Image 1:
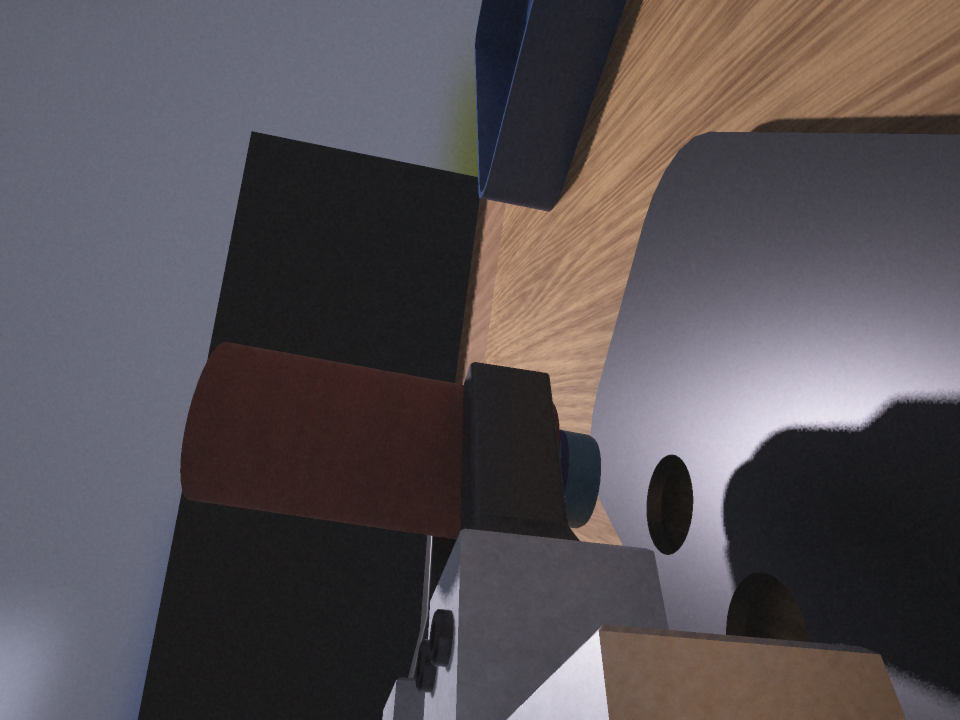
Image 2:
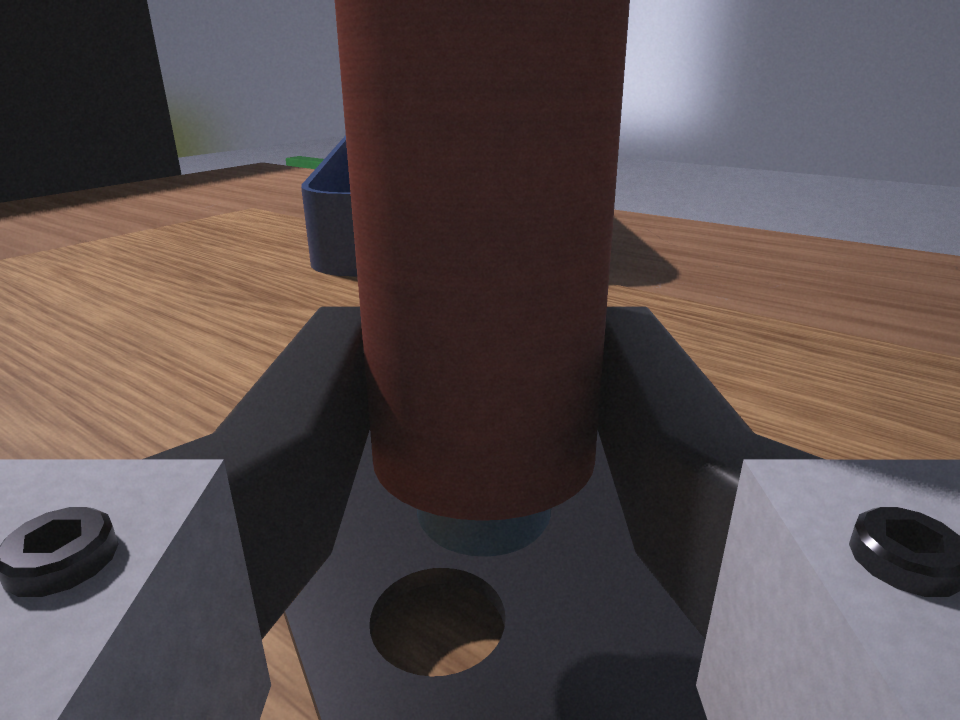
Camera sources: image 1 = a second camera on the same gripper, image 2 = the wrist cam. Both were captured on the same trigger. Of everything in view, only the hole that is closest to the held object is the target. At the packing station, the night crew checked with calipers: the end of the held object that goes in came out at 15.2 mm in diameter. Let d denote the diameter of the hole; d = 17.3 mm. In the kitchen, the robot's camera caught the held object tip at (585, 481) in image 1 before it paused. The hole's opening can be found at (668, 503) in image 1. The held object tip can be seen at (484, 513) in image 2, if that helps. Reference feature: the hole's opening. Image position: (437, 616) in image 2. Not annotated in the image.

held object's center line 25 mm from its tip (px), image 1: (434, 456)
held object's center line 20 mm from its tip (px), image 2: (483, 351)
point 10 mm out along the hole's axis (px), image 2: (435, 556)
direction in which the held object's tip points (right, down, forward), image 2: [0.00, 0.92, 0.39]
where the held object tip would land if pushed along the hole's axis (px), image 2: (484, 625)
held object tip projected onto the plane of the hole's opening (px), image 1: (685, 493)
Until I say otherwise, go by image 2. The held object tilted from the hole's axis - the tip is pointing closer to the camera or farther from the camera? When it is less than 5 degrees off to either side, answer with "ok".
ok
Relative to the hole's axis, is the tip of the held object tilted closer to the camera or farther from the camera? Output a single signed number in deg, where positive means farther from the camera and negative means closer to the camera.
-3
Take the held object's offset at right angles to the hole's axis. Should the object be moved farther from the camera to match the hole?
Yes
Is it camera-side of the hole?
Yes.
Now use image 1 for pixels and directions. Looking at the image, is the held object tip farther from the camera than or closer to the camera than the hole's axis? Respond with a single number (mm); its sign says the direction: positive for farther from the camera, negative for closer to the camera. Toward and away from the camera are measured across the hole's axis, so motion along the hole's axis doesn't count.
-5.7
